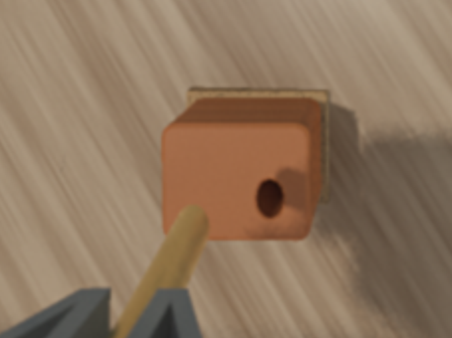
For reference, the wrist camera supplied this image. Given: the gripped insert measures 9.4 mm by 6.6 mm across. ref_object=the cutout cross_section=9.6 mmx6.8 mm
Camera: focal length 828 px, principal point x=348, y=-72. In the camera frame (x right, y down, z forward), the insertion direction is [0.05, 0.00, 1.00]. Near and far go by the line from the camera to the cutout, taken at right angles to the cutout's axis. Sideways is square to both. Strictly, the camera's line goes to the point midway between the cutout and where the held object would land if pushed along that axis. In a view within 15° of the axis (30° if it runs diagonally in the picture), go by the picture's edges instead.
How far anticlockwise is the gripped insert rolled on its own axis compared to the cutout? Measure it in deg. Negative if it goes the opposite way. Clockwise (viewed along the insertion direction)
-1.2
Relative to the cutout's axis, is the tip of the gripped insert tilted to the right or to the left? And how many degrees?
2.7° left
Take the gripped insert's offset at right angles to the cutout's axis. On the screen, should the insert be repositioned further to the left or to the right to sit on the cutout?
It should be repositioned further to the right.
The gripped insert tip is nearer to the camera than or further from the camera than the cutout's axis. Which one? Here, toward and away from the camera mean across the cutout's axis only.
nearer
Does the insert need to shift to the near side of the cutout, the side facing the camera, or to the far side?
far
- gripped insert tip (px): x=192, y=228
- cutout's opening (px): x=269, y=199
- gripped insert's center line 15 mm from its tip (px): x=176, y=259
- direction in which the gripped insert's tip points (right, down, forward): [0.00, 0.00, 1.00]
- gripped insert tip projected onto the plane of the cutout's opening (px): x=233, y=166
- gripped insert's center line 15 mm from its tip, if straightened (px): x=172, y=259
